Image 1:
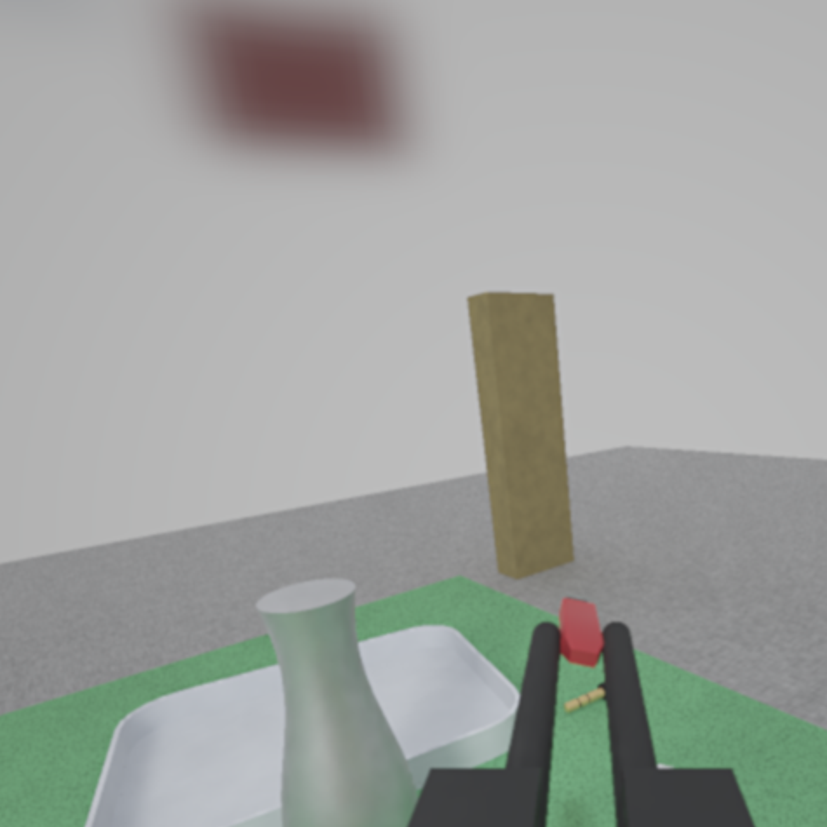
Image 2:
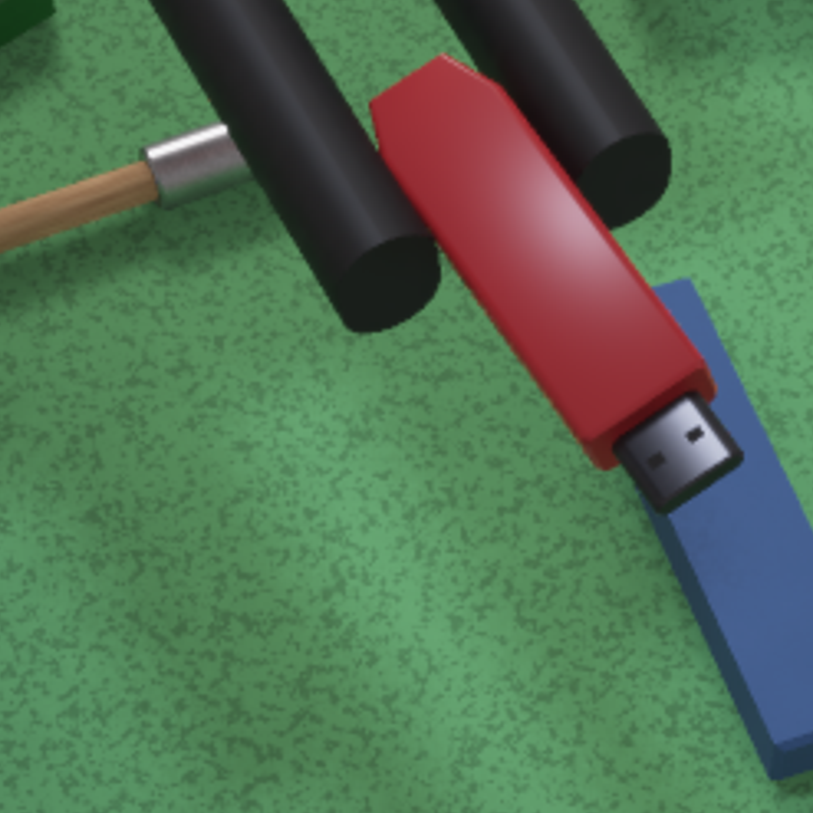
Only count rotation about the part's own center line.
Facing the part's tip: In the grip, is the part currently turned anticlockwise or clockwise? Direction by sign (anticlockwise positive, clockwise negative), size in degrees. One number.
14

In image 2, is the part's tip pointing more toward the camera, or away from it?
Toward
